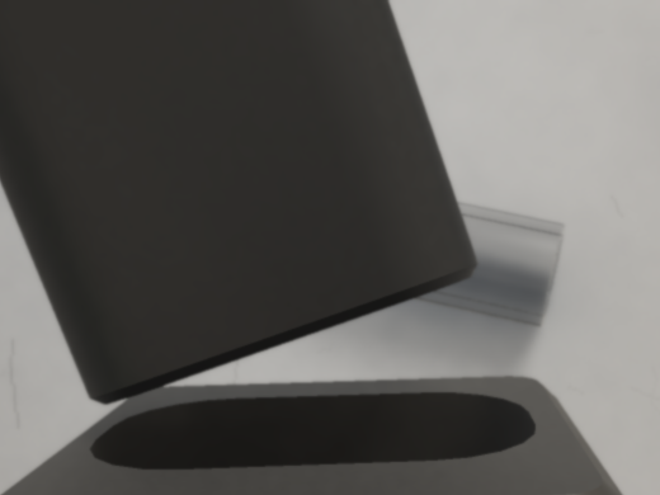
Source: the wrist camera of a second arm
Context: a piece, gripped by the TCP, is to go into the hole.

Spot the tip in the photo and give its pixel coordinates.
(295, 337)
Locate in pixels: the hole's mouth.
(321, 425)
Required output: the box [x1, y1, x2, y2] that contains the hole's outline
[90, 392, 535, 469]
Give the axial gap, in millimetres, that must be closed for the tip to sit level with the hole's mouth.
6.6 mm
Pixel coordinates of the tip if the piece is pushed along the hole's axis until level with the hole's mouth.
(299, 411)
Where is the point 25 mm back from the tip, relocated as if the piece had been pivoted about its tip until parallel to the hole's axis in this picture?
(276, 28)
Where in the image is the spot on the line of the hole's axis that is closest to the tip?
(317, 346)
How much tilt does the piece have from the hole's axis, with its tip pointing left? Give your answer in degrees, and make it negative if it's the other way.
-17
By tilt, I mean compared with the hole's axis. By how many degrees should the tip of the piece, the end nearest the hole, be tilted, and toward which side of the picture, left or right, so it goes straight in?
17° to the left
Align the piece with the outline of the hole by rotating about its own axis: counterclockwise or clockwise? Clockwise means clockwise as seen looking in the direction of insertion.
Clockwise
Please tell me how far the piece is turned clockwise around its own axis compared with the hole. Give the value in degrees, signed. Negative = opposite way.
-2
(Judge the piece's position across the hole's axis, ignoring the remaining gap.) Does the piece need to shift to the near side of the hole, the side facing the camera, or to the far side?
near
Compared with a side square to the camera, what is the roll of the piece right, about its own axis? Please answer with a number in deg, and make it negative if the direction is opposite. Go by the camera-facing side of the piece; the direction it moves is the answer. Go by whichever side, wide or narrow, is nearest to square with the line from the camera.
-8
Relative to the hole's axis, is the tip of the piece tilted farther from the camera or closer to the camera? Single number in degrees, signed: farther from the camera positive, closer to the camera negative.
-8
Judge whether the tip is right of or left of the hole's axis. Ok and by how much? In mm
Left, 1.8 mm
